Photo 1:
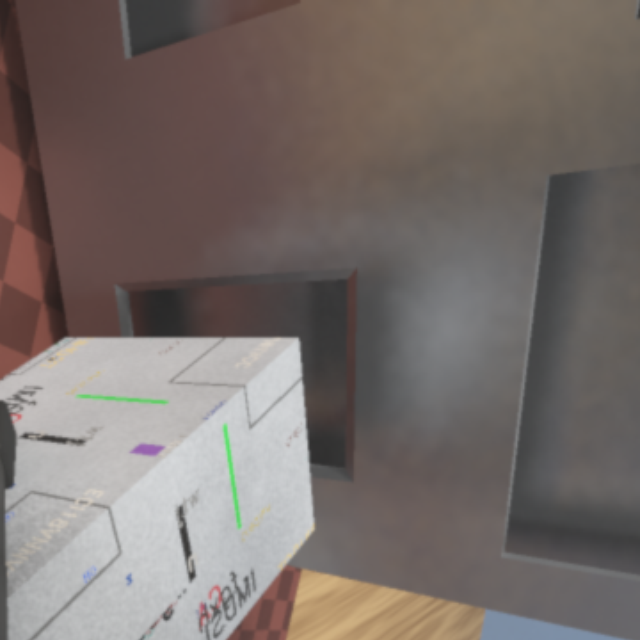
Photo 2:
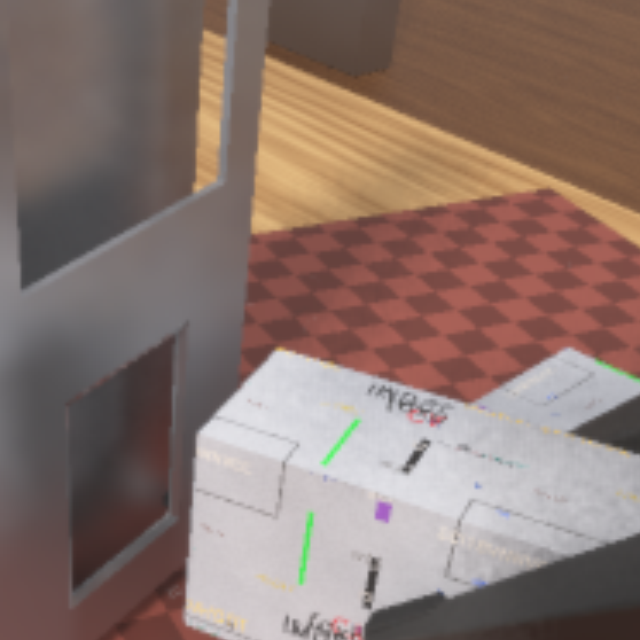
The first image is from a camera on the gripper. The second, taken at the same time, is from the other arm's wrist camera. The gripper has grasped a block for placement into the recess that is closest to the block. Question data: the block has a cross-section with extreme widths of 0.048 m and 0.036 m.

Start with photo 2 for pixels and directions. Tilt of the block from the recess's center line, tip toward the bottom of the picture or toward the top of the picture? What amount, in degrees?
Down, 4°
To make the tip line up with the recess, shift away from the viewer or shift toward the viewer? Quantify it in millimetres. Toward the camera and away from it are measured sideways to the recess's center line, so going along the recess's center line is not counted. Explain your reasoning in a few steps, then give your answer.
Photo 2: tip at [228, 487], recess at [128, 467]
Photo 1: tip at [186, 426], recess at [227, 377]
Let g be the gap along the axis, d the offset away from photo 2's camera, and s the offset downward in photo 2
s ≈ -4.8 mm
In photo 2 it looks 20.5 mm out along the axis: 0.87 g + 0.48 d = 20.5
In photo 1 it looks 10.9 mm out along the axis: 0.55 g + 0.79 d + 0.28 s = 10.9
Solving: g = 24.4 mm, d = -1.5 mm
Final answer: Away, 1.5 mm
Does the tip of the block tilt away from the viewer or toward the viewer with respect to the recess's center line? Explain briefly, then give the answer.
If it were straight, the block would be seen about 66° from end-on
It's seen about 72° from end-on
Its back end leans 72 - 66 = 6° away from the viewer, so its tip points toward the viewer
Final answer: Toward
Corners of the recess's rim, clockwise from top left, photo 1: [122, 292], [345, 280], [343, 472], [142, 447]
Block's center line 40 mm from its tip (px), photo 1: [53, 542]
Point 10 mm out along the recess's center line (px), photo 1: [202, 392]
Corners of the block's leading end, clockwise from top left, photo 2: [273, 352], [253, 530], [184, 618], [196, 433]
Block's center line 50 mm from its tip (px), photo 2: [461, 567]
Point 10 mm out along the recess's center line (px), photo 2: [166, 484]
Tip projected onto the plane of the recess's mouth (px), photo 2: [134, 446]
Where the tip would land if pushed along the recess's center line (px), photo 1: [248, 386]
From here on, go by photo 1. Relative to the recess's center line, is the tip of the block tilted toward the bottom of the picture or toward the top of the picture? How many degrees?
Up, 6°
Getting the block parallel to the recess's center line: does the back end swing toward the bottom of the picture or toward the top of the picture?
Up
